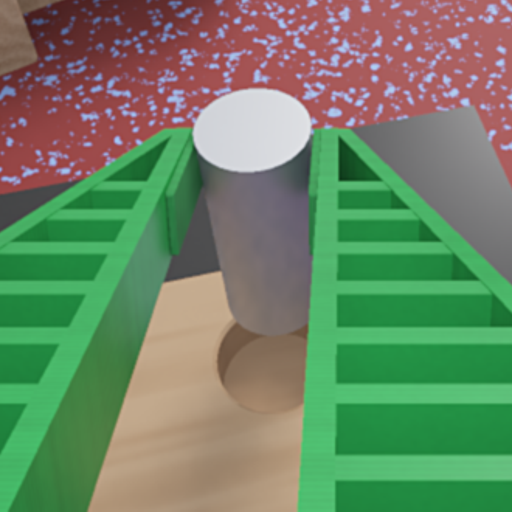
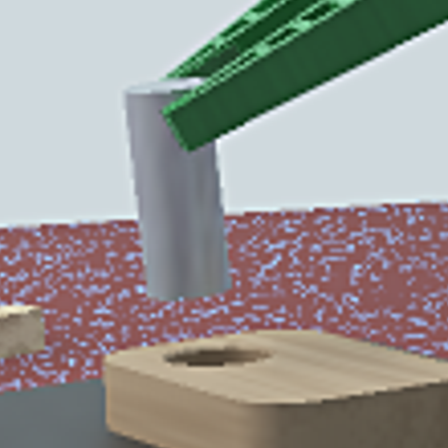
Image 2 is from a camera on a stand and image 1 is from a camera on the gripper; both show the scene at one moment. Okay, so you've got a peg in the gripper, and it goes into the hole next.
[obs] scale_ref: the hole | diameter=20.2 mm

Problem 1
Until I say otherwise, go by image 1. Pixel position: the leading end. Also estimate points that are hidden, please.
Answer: (275, 294)
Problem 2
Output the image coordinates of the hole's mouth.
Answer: (274, 355)
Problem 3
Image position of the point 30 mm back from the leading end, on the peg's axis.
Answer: (258, 172)
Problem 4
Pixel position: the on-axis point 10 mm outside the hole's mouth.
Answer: (270, 327)
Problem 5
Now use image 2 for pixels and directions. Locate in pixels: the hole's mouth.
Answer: (218, 355)
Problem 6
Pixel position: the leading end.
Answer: (189, 291)
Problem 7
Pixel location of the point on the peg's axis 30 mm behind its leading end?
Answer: (171, 133)
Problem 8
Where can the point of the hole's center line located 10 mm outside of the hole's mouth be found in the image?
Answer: (215, 303)
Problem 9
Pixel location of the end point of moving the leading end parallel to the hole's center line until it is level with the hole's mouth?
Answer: (192, 357)
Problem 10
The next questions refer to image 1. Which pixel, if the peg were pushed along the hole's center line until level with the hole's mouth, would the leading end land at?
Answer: (280, 331)
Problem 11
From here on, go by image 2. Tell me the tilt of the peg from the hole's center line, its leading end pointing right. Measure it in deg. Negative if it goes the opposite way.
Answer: 4
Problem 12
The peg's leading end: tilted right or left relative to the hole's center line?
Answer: Right
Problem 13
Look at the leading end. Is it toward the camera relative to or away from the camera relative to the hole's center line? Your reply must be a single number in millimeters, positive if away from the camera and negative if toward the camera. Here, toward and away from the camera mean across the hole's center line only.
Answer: 0
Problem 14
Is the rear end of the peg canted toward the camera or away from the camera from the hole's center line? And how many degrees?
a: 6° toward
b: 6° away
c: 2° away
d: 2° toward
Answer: d
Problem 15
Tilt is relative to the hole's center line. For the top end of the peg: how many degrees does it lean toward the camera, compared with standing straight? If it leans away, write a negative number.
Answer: +2°
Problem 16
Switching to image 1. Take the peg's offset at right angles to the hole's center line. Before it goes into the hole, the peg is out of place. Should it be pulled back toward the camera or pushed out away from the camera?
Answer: Pulled back
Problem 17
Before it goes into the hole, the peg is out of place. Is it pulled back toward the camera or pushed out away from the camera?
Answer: Pushed out
